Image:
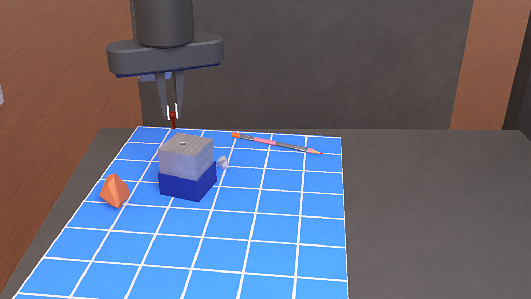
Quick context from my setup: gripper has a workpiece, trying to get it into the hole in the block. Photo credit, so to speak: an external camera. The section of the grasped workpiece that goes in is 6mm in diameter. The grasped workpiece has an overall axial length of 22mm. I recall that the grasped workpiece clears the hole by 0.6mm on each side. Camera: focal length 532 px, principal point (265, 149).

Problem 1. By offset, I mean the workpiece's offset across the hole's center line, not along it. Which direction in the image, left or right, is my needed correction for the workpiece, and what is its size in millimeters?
Right, 10.7 mm

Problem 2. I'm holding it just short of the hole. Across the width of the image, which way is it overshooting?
To the left.
